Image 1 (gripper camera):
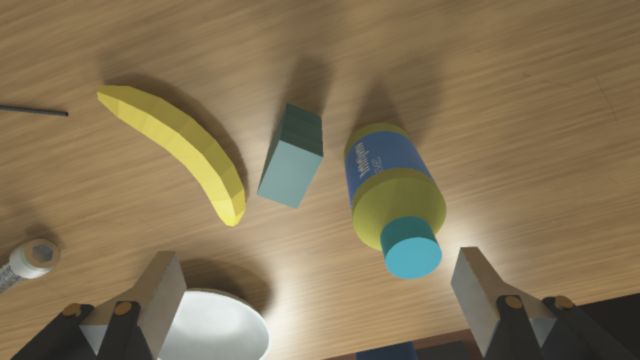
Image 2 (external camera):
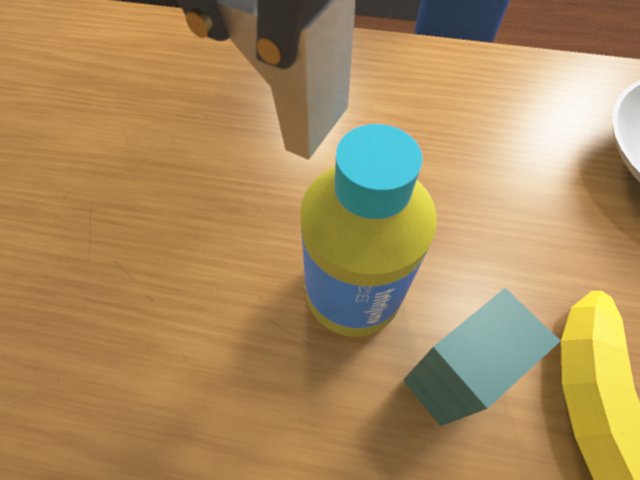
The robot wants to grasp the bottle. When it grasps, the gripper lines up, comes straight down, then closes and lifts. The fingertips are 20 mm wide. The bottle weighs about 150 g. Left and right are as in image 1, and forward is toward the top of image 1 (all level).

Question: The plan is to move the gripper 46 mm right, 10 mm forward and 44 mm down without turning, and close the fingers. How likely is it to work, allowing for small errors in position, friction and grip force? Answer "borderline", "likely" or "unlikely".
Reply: unlikely

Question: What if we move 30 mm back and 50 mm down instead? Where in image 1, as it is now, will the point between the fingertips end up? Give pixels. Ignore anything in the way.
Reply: [317, 240]

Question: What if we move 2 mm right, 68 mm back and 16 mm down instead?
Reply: [322, 337]
